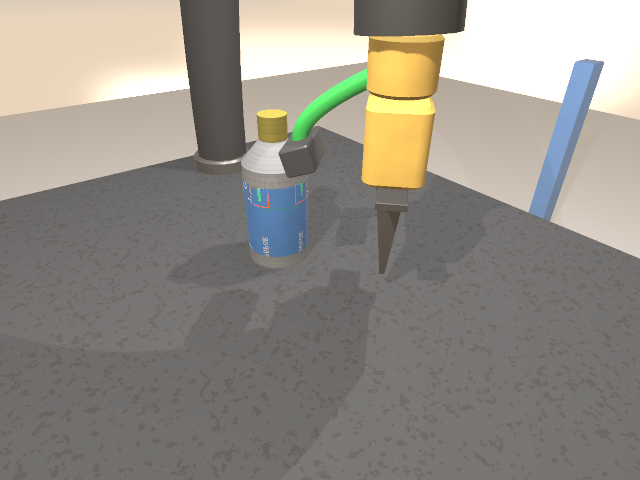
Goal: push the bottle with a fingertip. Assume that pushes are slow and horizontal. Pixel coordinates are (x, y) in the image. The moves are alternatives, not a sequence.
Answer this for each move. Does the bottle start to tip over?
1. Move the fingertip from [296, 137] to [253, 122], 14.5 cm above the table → Yes
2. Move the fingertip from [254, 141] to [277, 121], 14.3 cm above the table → Yes
